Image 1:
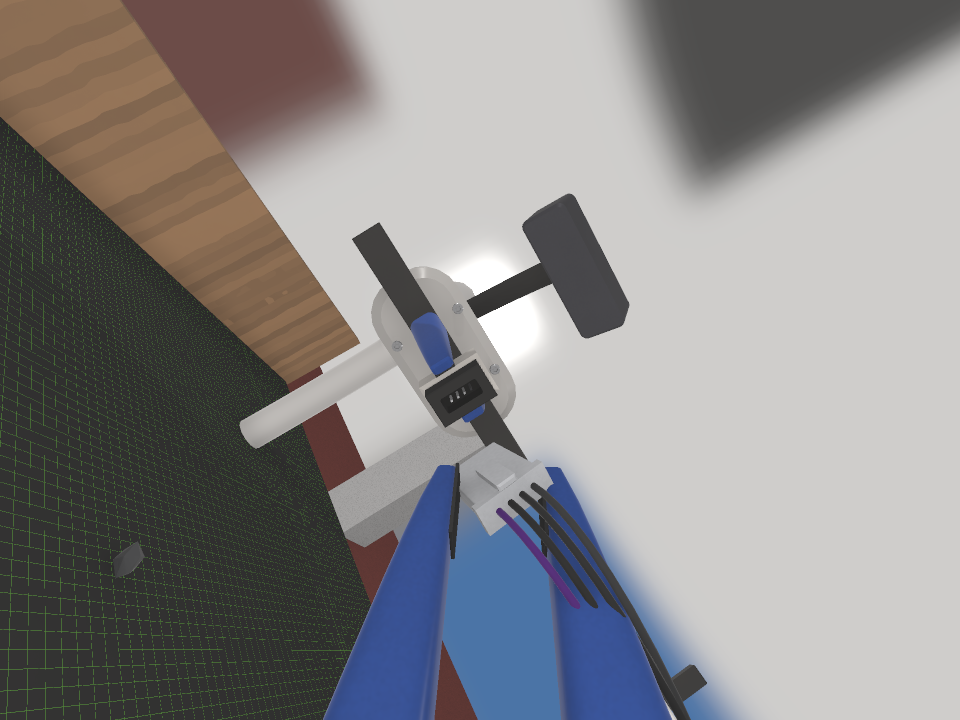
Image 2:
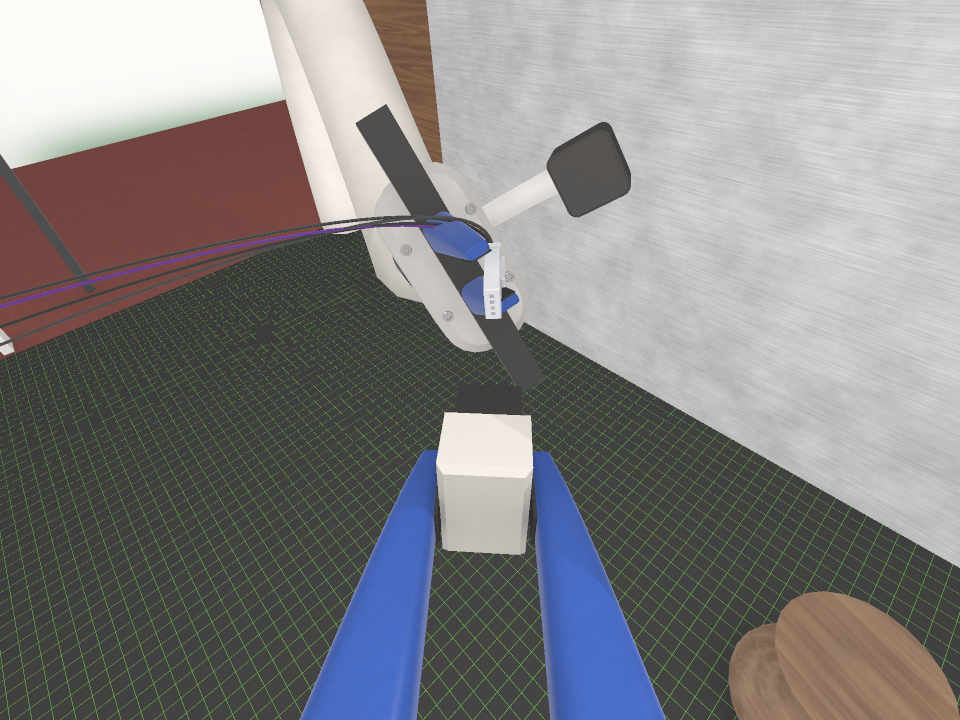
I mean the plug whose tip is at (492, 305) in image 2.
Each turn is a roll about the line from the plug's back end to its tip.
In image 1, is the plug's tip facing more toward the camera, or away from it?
Away
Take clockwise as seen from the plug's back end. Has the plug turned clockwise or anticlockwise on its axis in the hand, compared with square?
Anticlockwise
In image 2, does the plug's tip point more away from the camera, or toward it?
Toward
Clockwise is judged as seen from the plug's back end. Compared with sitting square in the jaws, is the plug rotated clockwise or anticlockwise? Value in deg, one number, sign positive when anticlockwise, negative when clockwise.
+30
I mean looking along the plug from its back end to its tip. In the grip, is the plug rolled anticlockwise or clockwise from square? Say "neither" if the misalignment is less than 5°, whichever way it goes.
Anticlockwise
